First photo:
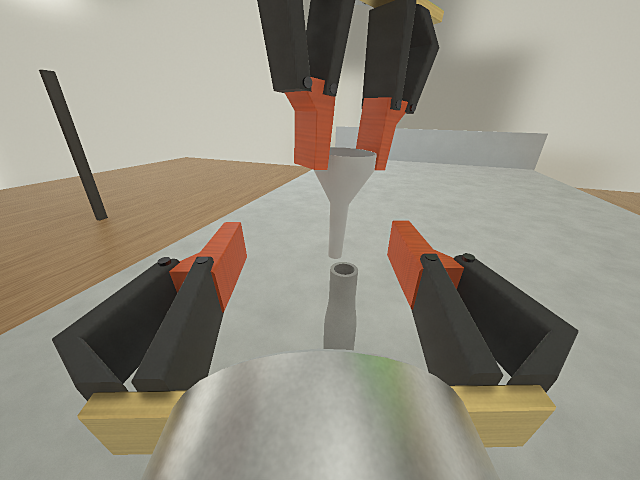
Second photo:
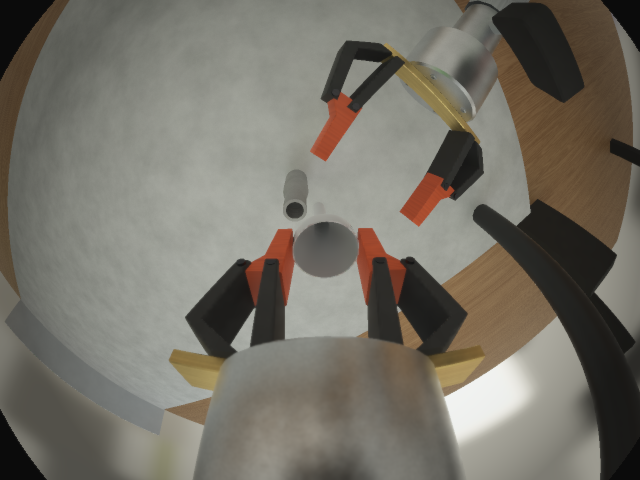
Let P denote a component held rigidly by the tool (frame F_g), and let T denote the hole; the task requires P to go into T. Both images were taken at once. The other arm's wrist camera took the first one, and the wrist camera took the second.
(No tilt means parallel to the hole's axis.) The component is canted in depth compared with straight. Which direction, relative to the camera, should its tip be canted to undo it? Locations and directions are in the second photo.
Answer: Toward the camera
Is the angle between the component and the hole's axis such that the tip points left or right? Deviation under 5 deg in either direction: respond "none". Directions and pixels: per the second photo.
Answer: none
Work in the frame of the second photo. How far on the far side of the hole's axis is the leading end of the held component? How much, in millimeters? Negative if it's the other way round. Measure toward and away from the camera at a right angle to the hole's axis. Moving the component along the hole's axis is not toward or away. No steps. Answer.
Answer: -12.2
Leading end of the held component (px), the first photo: x=334, y=255
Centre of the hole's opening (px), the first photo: x=344, y=269
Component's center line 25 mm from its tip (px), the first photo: x=337, y=225
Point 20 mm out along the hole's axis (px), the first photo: x=345, y=249
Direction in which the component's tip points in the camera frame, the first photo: [-0.05, 0.89, 0.45]
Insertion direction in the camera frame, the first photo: [-0.02, 0.90, 0.44]
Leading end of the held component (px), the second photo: x=318, y=207
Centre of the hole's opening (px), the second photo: x=294, y=210
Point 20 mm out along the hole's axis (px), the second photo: x=294, y=218
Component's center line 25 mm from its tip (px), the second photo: x=320, y=218
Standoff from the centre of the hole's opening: 26.7 mm
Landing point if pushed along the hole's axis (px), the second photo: x=316, y=197
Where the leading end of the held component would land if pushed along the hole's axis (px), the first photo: x=333, y=284
